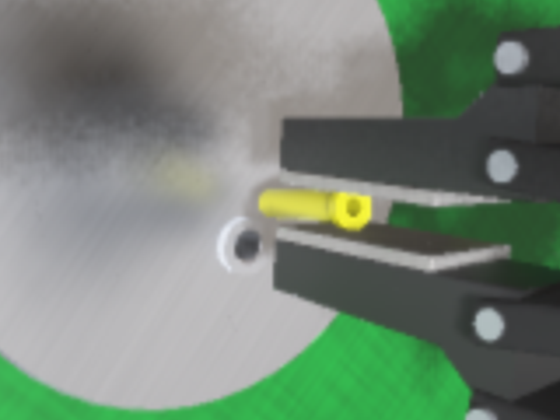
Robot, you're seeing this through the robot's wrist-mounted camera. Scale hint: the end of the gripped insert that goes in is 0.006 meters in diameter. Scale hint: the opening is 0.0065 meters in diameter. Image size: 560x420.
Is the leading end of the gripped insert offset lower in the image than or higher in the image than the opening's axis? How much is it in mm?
10.3 mm higher
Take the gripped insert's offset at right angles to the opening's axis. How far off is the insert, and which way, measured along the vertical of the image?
10.3 mm toward the top
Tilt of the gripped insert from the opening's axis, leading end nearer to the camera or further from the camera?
further
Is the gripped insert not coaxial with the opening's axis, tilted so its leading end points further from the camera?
yes
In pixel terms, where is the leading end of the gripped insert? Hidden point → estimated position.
x=271, y=202
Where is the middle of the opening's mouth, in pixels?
x=248, y=246
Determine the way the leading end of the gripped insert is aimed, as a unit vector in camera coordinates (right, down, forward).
[-0.59, 0.02, 0.81]
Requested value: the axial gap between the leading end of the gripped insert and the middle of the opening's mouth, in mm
7.2
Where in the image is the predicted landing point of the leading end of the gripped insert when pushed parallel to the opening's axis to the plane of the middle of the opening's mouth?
x=252, y=198
